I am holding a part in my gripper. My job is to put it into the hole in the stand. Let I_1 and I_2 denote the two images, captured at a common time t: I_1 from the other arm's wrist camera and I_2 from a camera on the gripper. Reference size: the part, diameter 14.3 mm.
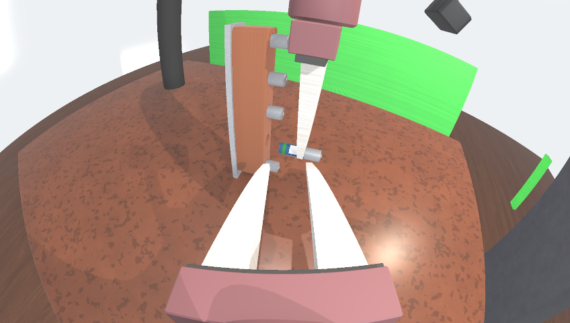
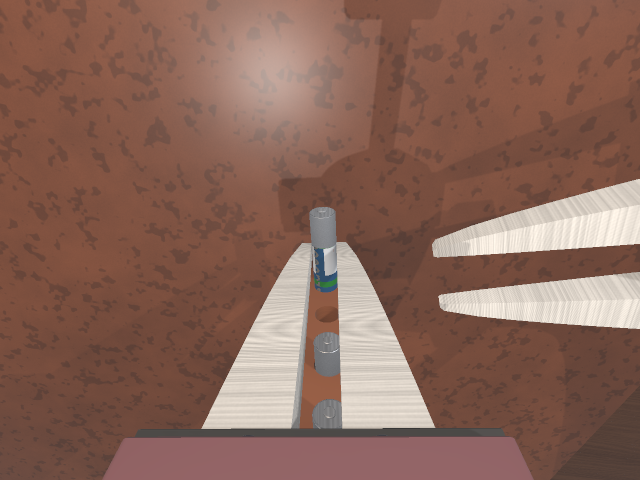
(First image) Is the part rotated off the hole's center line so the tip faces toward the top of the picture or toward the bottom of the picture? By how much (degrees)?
Down, 0.8°

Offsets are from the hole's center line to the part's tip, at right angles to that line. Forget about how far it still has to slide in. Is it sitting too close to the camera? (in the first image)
No

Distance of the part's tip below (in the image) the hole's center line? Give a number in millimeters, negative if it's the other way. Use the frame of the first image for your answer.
6

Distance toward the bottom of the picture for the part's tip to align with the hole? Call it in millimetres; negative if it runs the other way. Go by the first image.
-6

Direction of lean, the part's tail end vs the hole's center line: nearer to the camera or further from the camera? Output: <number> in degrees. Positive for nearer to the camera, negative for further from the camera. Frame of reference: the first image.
0.0
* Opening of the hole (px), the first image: [267, 140]
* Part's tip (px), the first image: [280, 147]
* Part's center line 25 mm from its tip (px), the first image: [300, 151]
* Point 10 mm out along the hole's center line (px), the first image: [275, 141]
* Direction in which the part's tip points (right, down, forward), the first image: [-0.97, -0.21, 0.14]
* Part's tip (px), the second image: [326, 285]
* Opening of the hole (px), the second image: [327, 314]
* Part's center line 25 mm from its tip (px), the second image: [324, 251]
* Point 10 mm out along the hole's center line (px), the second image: [326, 301]
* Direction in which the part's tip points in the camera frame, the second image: [0.05, 0.87, 0.49]
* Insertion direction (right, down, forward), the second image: [0.04, 0.87, 0.49]
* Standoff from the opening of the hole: 17 mm
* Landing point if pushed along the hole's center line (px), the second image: [327, 306]
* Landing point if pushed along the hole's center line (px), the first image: [267, 144]
